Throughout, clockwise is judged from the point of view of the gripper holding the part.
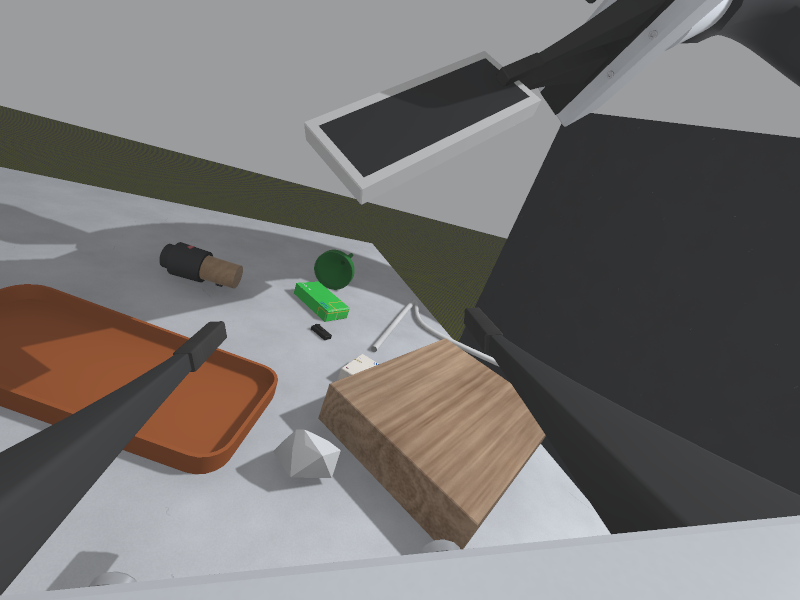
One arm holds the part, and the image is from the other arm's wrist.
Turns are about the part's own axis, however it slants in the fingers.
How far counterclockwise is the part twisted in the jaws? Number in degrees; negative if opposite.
-15
